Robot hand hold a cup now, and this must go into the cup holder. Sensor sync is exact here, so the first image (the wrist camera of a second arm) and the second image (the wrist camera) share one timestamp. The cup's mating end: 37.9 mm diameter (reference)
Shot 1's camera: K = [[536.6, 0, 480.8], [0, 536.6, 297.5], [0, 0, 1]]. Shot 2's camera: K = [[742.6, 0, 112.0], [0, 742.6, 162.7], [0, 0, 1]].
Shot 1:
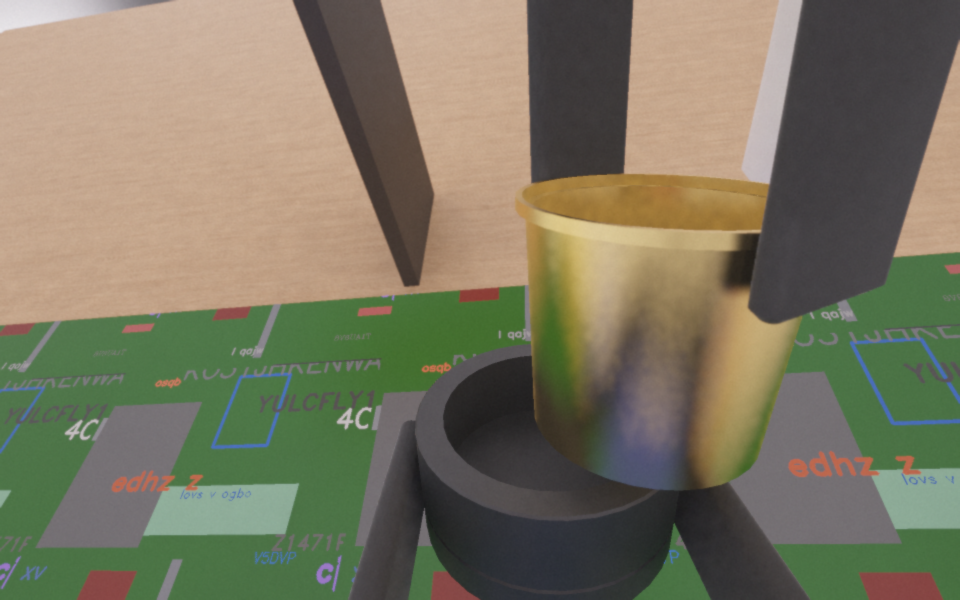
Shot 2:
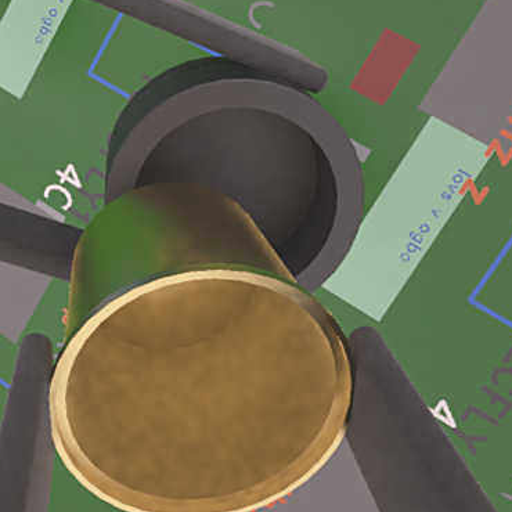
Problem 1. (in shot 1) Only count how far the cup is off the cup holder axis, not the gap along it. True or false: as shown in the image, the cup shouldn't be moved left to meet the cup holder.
False
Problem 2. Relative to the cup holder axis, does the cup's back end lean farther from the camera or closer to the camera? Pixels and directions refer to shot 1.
farther
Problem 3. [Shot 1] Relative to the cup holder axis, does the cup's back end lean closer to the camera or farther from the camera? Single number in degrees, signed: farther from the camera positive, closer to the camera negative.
6
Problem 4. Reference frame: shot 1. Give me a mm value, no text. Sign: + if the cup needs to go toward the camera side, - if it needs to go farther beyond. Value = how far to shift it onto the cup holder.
-3.6
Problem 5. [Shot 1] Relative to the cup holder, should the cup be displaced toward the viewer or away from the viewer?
Away from the viewer
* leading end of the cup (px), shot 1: (641, 415)
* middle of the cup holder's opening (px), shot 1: (547, 411)
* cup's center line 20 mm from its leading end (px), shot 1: (654, 311)
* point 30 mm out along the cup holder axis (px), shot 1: (549, 268)
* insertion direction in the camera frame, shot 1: [0.04, 0.90, 0.44]
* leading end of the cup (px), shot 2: (168, 270)
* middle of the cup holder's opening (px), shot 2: (234, 207)
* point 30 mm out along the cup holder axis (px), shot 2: (262, 277)
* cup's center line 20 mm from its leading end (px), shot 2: (184, 330)
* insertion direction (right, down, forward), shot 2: [0.01, -0.32, 0.95]
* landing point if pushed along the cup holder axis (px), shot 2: (167, 261)
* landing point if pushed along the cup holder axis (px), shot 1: (639, 433)
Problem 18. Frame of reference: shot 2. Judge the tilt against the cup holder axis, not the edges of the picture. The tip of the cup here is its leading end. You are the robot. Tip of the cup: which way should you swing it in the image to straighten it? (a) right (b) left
a
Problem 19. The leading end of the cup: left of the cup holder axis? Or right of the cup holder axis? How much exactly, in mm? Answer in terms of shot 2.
15.5 mm left
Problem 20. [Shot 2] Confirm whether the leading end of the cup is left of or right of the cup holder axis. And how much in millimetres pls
15.5 mm left
